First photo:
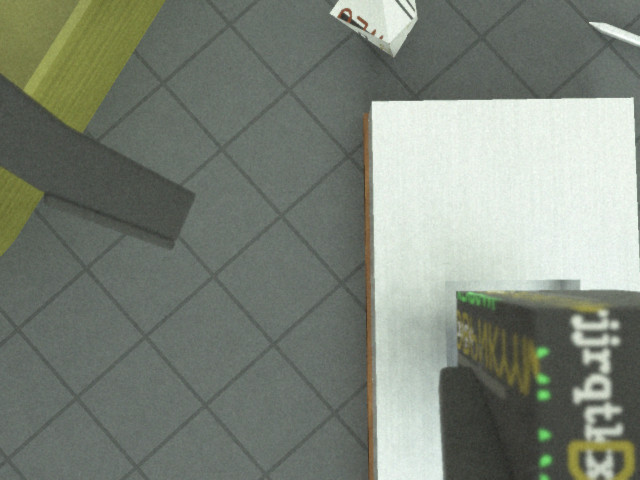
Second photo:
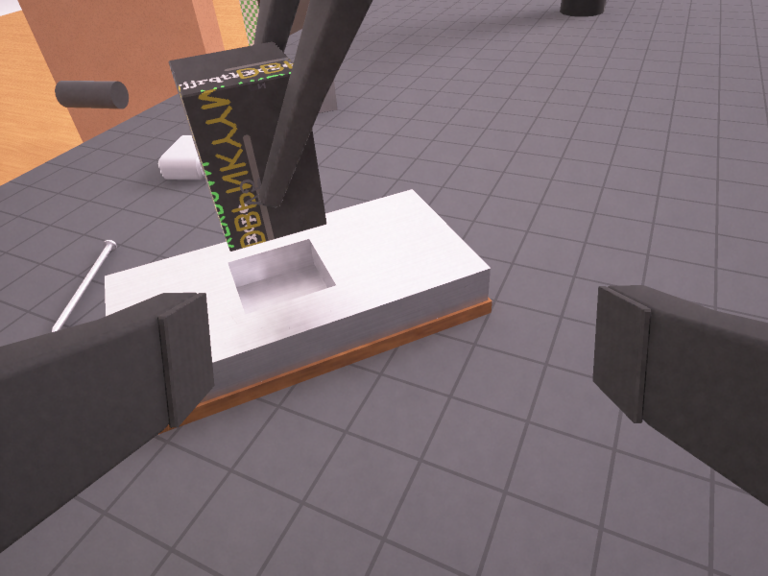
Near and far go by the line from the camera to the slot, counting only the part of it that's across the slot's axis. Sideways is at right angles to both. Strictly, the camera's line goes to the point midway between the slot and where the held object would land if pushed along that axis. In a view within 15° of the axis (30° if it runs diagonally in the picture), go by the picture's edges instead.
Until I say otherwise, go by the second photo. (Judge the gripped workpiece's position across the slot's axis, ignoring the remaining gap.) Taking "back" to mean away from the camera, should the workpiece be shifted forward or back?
back
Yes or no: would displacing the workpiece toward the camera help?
No
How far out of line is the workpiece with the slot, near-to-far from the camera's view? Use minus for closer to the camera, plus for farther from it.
-4 mm
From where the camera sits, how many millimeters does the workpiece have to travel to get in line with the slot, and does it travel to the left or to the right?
1 mm, to the left
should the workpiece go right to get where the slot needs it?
no
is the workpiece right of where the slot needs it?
yes
